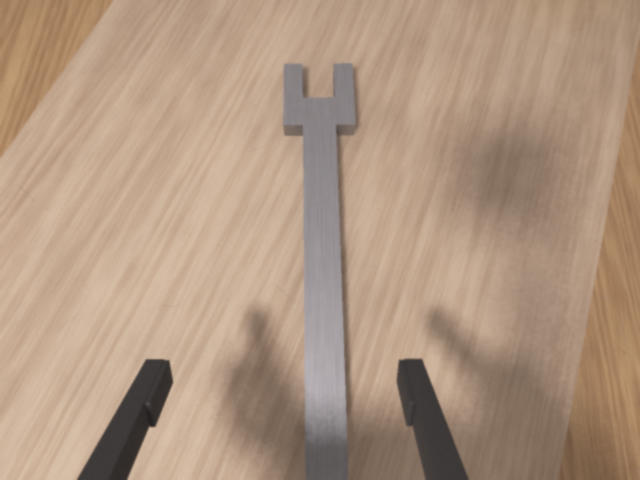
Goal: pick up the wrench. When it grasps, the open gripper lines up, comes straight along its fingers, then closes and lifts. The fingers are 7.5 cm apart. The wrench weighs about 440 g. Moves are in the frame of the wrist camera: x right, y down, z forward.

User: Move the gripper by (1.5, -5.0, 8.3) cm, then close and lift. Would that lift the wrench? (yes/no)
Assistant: no

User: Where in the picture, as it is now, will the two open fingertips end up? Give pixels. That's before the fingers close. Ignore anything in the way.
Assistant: (253, 228) and (397, 228)

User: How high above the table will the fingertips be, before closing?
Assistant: 1.6 cm

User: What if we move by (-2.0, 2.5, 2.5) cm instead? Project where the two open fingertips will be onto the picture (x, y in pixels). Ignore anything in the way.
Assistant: (141, 415) and (334, 415)

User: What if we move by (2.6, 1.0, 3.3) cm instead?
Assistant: (261, 372) and (445, 371)

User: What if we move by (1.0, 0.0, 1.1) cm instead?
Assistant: (209, 361) and (418, 361)
